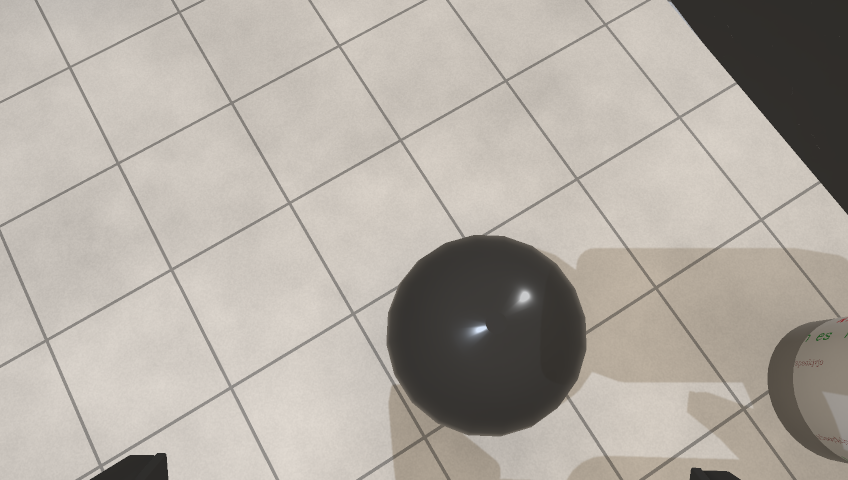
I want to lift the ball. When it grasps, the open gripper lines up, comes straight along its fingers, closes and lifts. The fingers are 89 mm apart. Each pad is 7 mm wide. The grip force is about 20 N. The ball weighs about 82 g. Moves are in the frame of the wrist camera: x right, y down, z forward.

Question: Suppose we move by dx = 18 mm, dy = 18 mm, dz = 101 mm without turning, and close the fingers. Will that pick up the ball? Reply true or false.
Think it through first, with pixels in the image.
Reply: Open fingertips: [351, 401] and [601, 407]
Their height above the table: 10 mm
Way in: clear.
The fingers overlap it by 26 mm from their tips.
They only catch its edge, so the first finger pushes it aside.
Answer: false

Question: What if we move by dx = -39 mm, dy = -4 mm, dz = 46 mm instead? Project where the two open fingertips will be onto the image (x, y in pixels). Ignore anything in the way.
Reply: [99, 378] and [445, 387]
